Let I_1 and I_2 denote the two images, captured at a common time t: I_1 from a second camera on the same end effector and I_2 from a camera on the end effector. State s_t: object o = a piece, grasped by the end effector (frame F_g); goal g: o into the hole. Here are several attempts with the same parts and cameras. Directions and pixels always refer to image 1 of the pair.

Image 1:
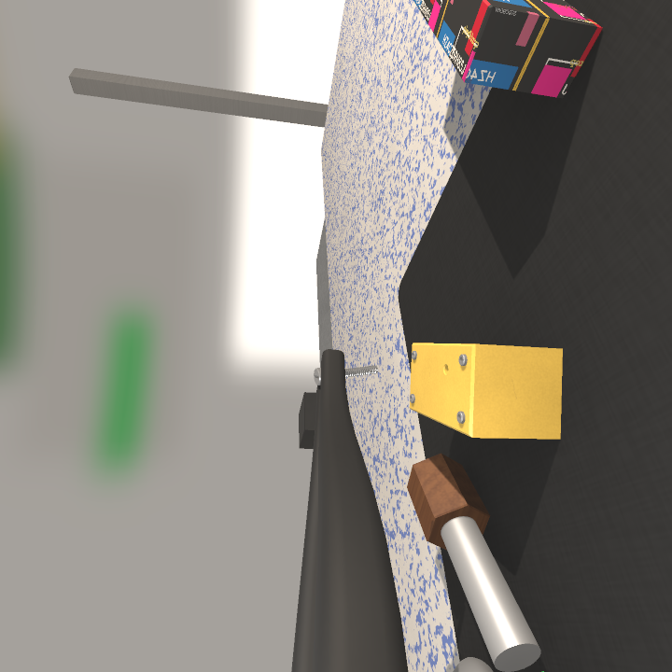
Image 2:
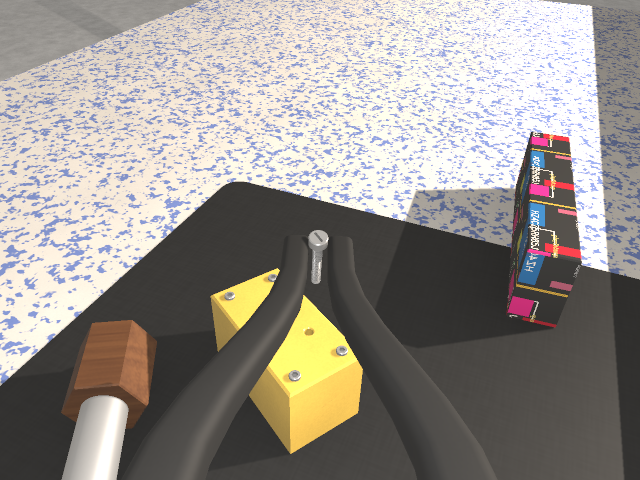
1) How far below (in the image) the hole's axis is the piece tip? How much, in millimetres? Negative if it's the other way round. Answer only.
1.0

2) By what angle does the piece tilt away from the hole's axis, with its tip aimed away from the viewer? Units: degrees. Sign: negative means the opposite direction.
12.6

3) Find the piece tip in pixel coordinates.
(376, 369)

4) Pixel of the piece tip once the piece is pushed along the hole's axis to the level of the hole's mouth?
(451, 372)

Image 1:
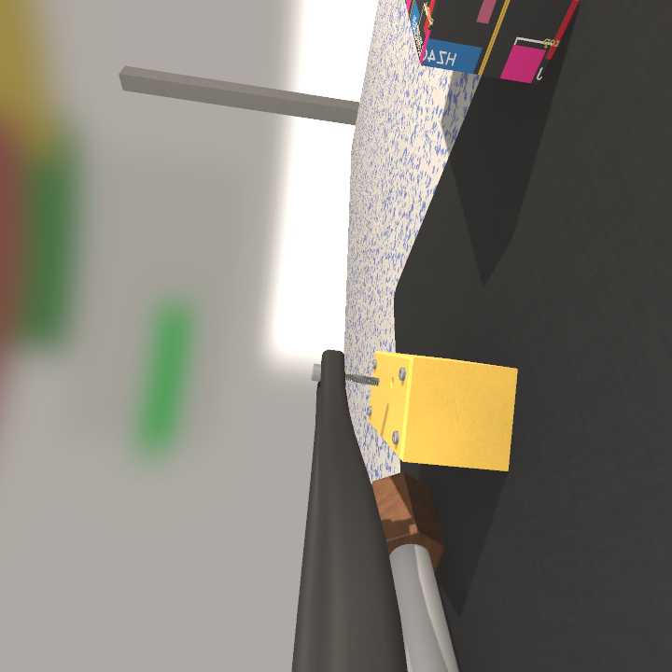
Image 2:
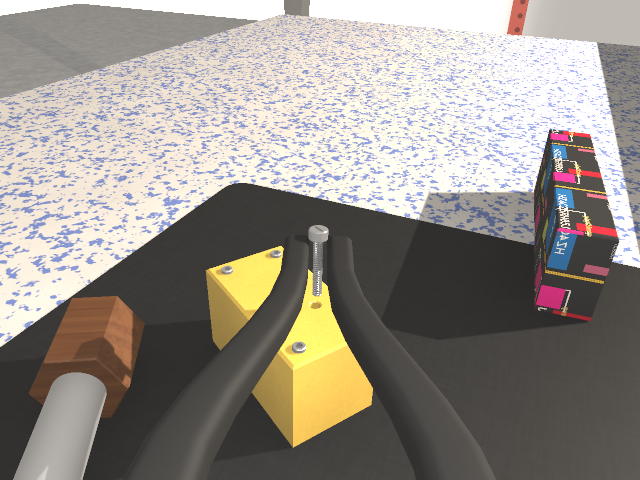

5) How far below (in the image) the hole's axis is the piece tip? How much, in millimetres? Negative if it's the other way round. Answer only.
0.2

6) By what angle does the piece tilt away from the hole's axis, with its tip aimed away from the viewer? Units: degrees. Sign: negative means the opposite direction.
-3.2

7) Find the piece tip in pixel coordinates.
(378, 382)

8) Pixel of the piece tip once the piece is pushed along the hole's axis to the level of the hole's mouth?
(392, 383)

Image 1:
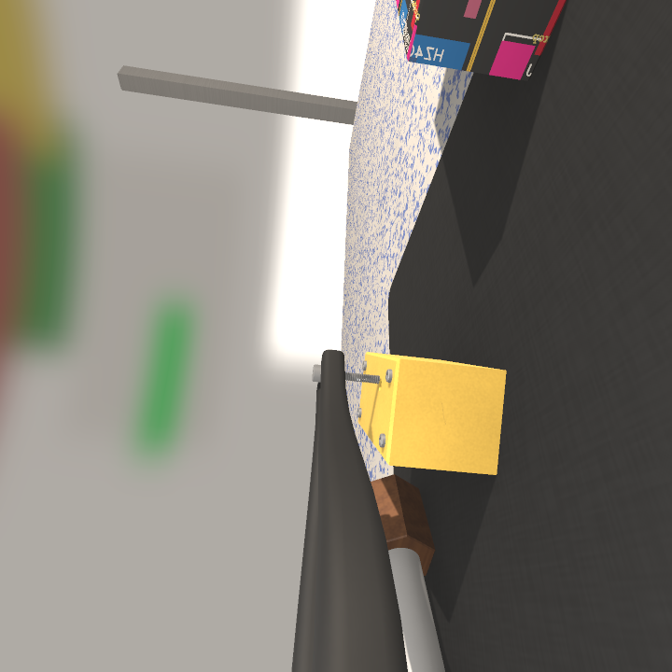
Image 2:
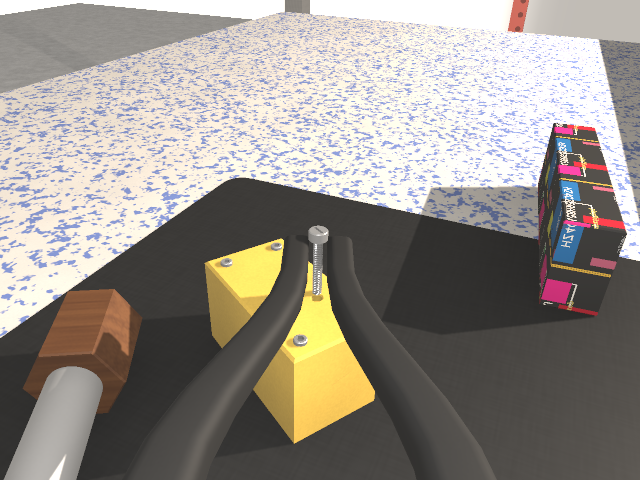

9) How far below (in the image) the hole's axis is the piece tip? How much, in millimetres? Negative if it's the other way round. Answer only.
-1.5

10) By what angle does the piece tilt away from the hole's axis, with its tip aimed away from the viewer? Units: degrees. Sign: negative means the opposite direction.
0.0

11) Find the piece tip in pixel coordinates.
(378, 379)

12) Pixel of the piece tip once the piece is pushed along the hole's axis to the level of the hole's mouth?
(379, 379)

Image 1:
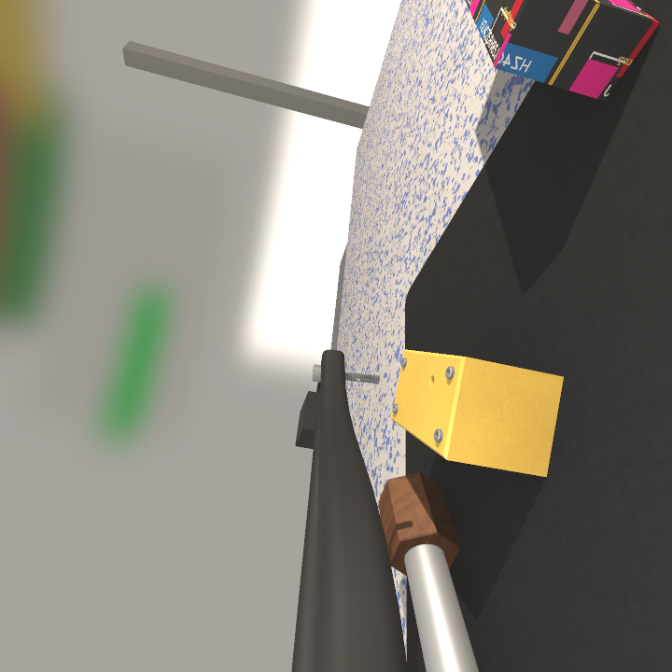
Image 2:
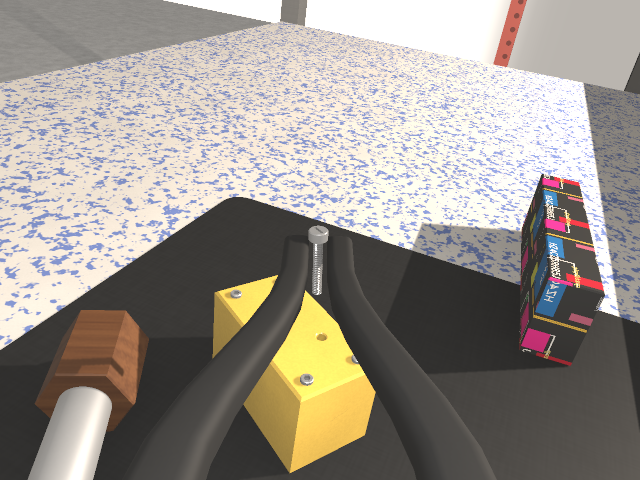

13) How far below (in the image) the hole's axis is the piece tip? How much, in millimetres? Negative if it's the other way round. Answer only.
2.8

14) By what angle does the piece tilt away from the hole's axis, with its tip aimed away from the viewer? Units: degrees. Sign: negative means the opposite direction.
-3.3

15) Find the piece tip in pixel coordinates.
(378, 379)

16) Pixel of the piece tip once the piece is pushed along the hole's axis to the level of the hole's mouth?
(428, 389)
